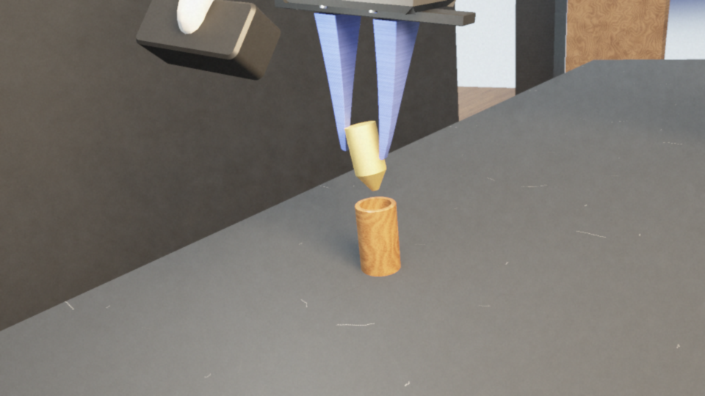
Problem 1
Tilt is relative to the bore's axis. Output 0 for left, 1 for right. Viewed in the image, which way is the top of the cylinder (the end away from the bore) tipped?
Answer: 0

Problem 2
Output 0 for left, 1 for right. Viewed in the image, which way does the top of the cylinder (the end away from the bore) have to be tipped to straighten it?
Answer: 1

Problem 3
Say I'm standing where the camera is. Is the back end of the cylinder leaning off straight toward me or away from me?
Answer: Away
